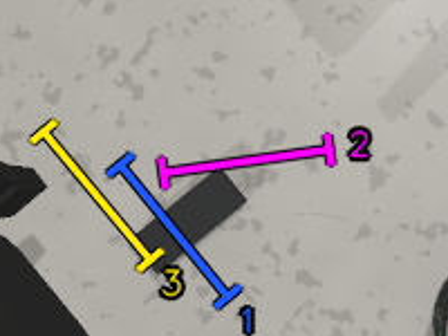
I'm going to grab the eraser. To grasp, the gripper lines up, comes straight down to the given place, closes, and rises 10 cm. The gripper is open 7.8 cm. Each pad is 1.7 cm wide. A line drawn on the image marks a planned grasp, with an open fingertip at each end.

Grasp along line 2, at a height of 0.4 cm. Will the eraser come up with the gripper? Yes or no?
No
